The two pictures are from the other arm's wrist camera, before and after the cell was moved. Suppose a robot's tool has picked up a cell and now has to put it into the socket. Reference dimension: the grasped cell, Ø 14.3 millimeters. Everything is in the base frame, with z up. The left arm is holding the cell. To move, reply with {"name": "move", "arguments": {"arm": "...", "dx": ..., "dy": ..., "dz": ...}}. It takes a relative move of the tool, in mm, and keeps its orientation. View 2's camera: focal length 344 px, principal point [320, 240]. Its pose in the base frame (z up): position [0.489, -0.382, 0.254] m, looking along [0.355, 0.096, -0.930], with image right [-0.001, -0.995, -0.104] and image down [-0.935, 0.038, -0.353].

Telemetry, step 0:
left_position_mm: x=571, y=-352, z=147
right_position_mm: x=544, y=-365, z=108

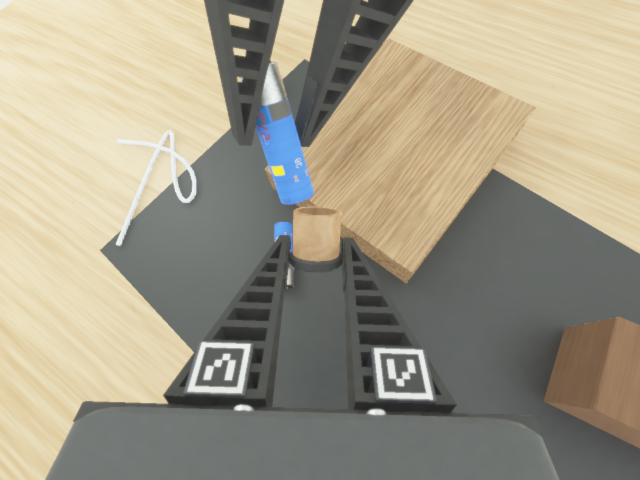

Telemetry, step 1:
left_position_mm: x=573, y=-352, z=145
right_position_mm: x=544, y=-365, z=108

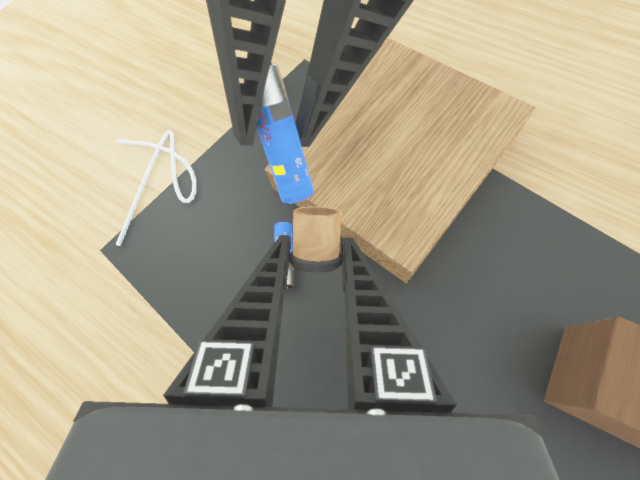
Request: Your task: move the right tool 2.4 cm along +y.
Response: {"name": "move", "arguments": {"arm": "right", "dx": 0, "dy": 24, "dz": 0}}
